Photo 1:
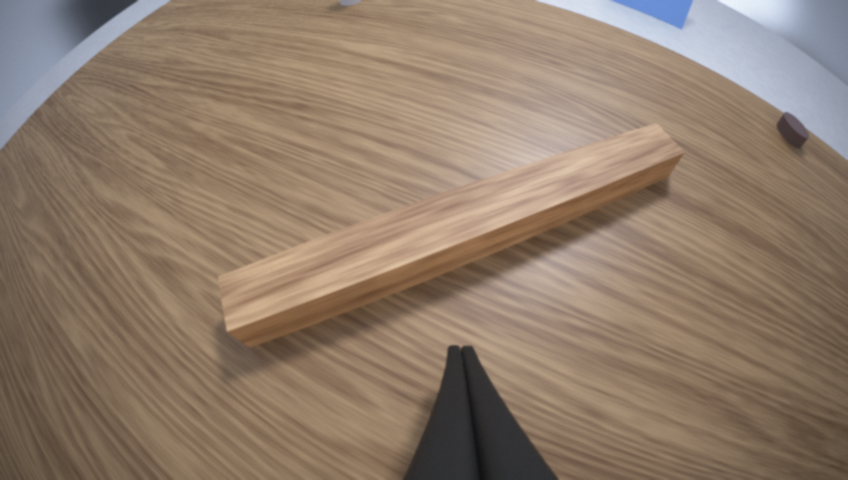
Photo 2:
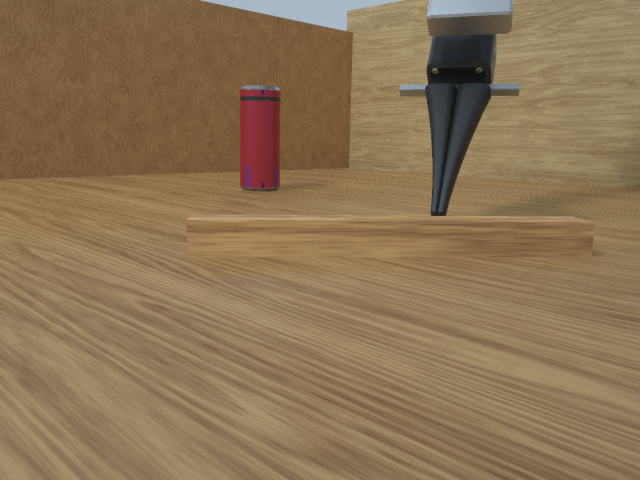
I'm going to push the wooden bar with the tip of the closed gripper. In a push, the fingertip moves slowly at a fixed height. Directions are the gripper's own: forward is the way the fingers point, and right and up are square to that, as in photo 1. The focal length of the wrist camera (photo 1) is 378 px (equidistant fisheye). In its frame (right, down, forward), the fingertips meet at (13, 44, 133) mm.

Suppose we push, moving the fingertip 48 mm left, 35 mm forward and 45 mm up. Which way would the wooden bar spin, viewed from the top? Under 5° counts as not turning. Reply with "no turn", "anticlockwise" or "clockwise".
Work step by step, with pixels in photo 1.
The push goes from (459, 359) to (351, 225).
In photo 1, it goes mostly up.
The center of mass is at (495, 213). Projected to the push's height, it's at (496, 208).
The push's line passes left of the center of mass.
Pushing up, left of the center of mass, turns it clockwise.
Answer: clockwise
